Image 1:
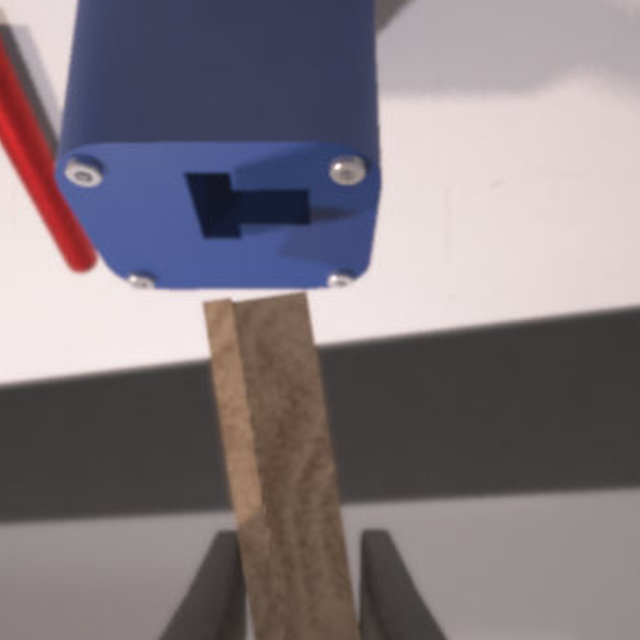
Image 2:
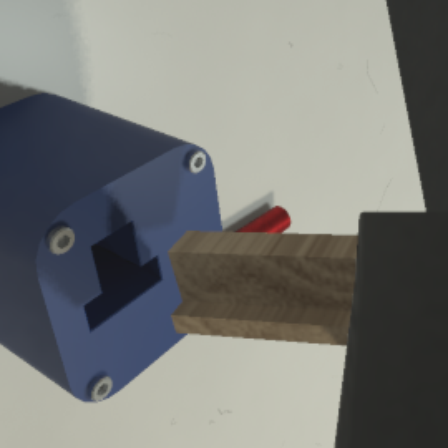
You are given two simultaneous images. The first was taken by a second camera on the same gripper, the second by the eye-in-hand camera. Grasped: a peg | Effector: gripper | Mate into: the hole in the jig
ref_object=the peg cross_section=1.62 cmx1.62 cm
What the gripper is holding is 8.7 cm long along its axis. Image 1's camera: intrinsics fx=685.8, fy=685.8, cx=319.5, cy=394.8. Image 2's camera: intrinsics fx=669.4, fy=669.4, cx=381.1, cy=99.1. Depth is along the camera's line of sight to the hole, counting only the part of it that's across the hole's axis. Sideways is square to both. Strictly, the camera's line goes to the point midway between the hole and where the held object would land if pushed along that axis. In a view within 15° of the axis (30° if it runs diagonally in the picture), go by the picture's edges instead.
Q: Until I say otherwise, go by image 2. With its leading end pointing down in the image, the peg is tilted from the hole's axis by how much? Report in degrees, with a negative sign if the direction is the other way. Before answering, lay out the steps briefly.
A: Leading end at (187, 274)
30 mm back along its center line: (322, 280)
If it were straight, that would be at (301, 331)
The difference has a component of 55.4 px up in the image
At about 5.56 px/mm, that's 55.4 / 5.56 = 10.0 mm
Its back end leans asin(10.0 / 30) = 19° that way, so its leading end points down in the image
=> 19
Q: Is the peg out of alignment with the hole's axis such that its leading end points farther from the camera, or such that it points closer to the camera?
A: Closer
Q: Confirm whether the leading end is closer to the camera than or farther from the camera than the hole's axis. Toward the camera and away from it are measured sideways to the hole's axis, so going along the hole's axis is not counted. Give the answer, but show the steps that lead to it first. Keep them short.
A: Image 2: leading end at (187, 274), hole at (120, 270)
Image 1: leading end at (257, 301), hole at (252, 208)
Let g be the gap along the axis, d the offset away from image 2's camera, and s the offset downward in image 2
s ≈ -5.2 mm
In image 2 it looks 11.9 mm out along the axis: 0.72 g + 0.69 d + 0.02 s = 11.9
In image 1 it looks 1.1 mm across the axis (right is positive): -0.74 d - 0.67 s = 1.1
Solving: g = 13.6 mm, d = 3.2 mm
=> Farther
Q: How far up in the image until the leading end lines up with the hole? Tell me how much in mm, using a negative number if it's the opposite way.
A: -5.2
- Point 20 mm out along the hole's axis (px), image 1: (249, 322)
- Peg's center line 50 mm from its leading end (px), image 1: (304, 604)
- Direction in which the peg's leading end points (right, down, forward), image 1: [-0.15, -0.99, 0.00]
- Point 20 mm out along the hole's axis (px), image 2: (187, 305)
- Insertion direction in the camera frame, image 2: [-0.84, -0.22, 0.49]
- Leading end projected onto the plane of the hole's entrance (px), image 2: (143, 252)
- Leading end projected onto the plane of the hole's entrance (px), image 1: (258, 229)
